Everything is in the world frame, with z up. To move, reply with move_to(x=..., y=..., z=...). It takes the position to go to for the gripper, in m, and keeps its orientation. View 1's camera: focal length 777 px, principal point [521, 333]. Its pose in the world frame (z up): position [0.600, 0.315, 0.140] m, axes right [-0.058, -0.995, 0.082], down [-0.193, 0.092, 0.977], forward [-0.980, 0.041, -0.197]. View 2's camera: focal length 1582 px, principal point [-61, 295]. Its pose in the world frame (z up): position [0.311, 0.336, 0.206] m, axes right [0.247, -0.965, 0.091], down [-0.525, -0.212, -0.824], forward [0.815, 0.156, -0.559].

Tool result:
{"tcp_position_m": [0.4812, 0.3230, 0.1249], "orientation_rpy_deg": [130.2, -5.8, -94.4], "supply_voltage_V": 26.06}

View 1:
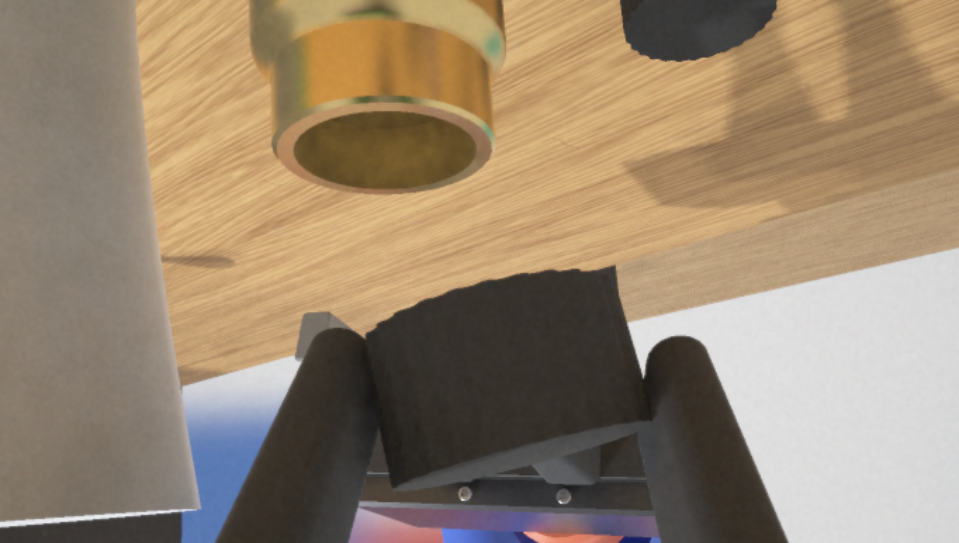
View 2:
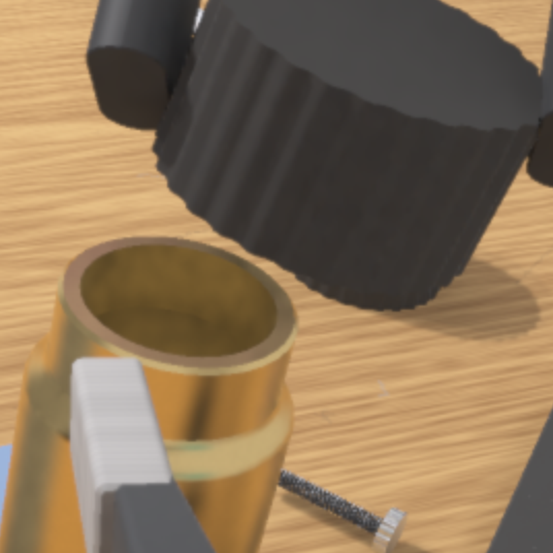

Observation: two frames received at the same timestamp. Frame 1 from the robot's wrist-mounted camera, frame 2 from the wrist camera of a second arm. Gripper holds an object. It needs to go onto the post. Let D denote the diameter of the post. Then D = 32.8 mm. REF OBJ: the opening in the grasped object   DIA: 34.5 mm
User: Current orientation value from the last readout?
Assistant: [130.2, -5.8, -94.4]

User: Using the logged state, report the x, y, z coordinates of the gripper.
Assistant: [0.4812, 0.3230, 0.1249]

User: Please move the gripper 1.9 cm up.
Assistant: move_to(x=0.4812, y=0.3230, z=0.1439)
